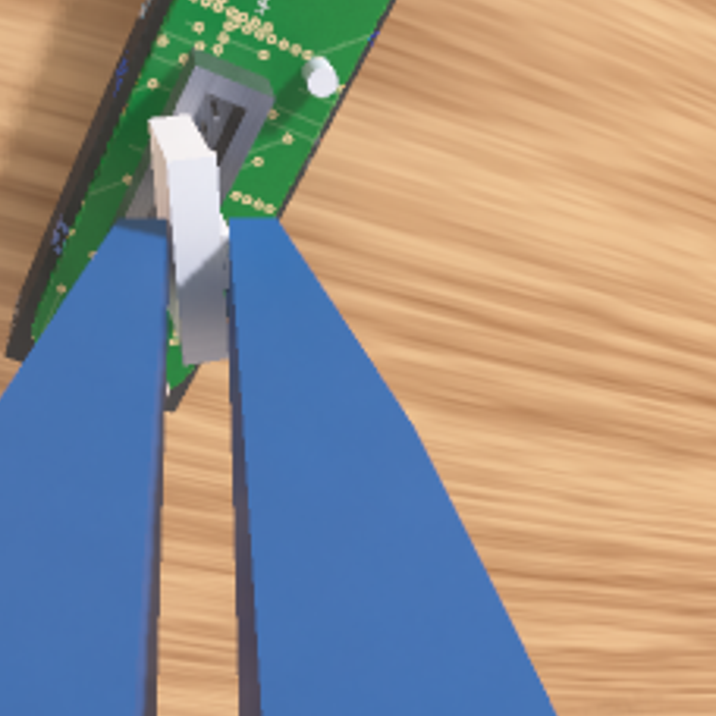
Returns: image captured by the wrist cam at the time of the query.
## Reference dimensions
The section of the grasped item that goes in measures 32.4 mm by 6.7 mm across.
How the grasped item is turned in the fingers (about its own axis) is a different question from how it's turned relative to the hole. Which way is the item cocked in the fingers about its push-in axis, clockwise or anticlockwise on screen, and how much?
anticlockwise, 4°
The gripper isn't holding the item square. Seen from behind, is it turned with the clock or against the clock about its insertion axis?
It's turned against the clock.
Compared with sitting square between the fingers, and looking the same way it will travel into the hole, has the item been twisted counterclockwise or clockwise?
counterclockwise
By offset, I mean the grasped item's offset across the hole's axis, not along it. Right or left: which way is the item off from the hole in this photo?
It's off to the left.
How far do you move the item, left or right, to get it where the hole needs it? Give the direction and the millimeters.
2 mm right
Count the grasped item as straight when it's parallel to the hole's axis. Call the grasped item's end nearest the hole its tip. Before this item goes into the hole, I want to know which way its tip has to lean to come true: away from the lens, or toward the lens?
Toward the lens
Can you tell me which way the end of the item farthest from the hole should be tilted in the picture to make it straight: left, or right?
Left
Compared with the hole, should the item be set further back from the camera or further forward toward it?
Further forward
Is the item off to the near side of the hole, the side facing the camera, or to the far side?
far
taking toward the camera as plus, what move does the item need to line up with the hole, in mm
+3 mm
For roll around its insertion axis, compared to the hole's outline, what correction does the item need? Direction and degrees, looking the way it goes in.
Clockwise 28°
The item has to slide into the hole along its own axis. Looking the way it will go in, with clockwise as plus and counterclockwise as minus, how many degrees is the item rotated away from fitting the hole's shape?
-28°
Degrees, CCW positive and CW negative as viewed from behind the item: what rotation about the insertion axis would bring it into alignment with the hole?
-28°
